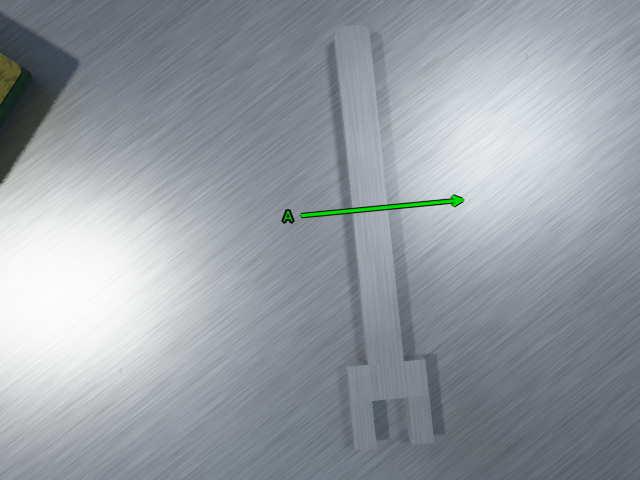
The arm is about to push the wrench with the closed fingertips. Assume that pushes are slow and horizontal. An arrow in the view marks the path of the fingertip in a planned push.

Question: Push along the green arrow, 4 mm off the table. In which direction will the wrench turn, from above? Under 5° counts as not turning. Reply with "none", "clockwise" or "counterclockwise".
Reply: clockwise
